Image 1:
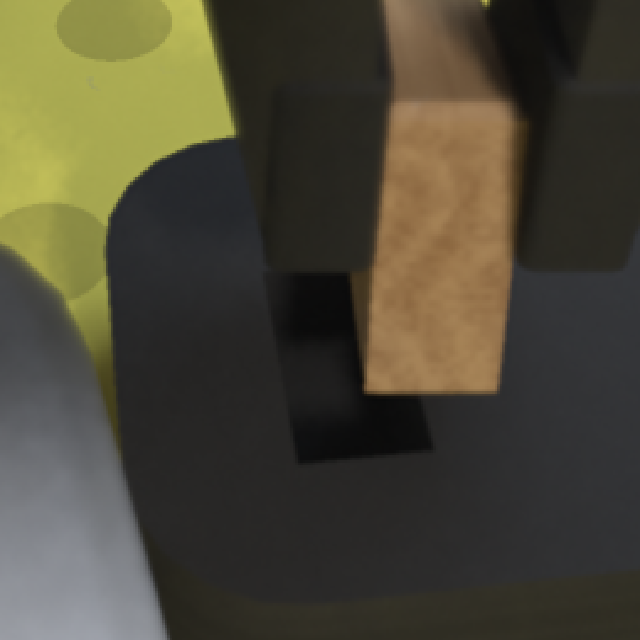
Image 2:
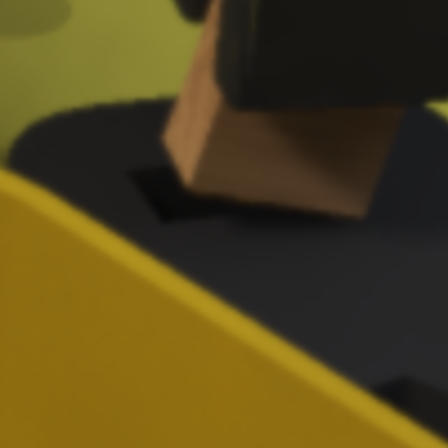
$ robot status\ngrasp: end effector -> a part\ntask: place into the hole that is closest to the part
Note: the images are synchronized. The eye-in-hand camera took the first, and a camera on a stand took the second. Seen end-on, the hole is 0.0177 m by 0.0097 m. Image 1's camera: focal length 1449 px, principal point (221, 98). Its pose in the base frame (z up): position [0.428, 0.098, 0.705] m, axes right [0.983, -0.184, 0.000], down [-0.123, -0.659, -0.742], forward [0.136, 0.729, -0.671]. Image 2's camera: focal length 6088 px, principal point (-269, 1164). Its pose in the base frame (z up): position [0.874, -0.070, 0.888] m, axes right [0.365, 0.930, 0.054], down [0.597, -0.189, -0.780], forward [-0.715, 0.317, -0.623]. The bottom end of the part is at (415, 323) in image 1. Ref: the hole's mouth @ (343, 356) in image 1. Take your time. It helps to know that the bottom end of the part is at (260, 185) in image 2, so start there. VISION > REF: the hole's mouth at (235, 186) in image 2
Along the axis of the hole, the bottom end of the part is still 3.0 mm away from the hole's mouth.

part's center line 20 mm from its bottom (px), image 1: (435, 81)
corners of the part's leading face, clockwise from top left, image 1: (357, 261), (451, 261), (482, 393), (375, 393)
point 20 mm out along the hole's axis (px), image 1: (361, 163)
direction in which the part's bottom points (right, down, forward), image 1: [0.00, 0.87, 0.49]
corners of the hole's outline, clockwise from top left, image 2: (124, 170), (306, 150), (346, 202), (162, 223)
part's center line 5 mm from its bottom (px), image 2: (278, 136)
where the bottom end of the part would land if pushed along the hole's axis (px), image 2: (256, 214)
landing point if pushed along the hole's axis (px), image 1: (412, 349)
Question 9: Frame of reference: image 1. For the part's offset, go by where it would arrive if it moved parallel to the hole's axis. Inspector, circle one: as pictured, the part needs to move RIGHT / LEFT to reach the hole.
Left
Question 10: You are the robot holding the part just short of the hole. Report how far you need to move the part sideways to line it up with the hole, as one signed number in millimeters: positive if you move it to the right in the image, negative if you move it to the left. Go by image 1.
-4.9 mm
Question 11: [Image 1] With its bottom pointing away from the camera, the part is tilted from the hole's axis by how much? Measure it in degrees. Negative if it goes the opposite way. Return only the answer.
-13
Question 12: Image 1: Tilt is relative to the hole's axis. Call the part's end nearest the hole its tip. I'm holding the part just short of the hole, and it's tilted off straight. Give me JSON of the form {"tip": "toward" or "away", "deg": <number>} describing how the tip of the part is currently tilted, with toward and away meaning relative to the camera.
{"tip": "toward", "deg": 13}
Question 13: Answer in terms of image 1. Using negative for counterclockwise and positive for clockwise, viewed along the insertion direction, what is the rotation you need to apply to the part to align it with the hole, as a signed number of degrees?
-7°
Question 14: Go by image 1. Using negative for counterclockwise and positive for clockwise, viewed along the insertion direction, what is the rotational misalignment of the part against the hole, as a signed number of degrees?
+7°
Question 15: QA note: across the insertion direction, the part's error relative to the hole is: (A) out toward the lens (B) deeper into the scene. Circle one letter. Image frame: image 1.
B
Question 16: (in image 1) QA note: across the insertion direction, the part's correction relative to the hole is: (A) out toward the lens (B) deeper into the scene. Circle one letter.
A
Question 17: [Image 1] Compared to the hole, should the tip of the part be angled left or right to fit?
Left.
